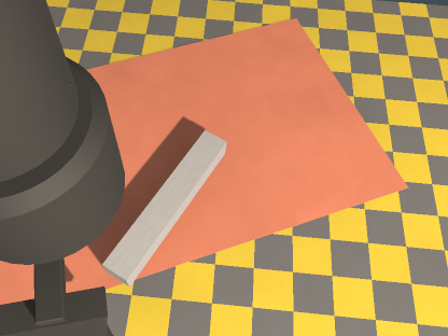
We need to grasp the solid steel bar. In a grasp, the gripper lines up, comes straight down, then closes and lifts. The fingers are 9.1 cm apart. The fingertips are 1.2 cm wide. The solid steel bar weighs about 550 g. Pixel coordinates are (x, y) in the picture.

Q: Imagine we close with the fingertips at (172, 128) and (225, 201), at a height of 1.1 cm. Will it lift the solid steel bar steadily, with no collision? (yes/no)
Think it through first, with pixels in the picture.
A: Way in: clear.
The fingers overlap it by 0.9 cm from their tips.
Width at the pads: 3.1 cm
Once gripped, the pads press on it about 20° from head-on.
Weight: about 550 g
Center of mass: (169, 203), 4.7 cm horizontally from the middle of where it's gripped
That's more twist than the pads can resist.
Answer: no
